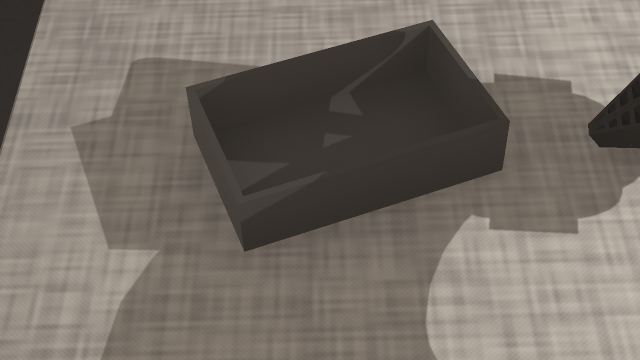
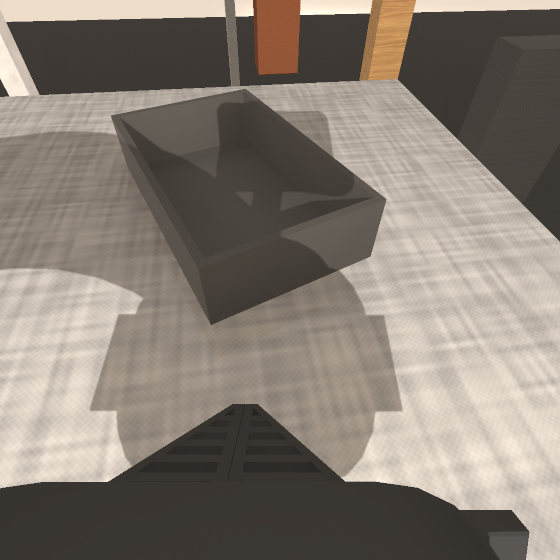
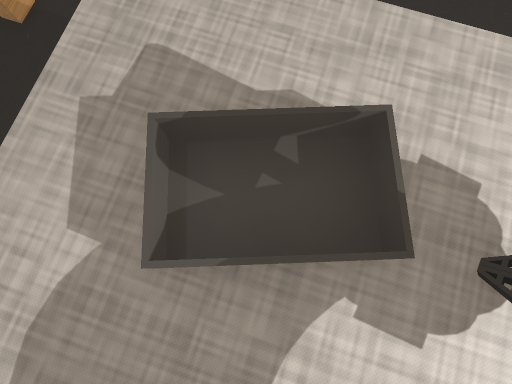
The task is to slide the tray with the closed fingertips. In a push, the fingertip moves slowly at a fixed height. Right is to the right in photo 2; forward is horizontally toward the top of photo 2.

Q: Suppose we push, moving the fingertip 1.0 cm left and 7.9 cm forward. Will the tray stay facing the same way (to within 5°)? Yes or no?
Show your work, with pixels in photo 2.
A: The push goes from [245, 419] to [235, 256].
In photo 2, it goes mostly up.
The center of mass is at [232, 190].
The push's line passes through the center of mass.
Pushing up, through the center of mass, slides it with almost no turn.
Answer: Yes

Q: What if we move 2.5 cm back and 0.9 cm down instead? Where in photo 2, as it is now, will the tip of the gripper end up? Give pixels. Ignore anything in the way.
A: [241, 511]
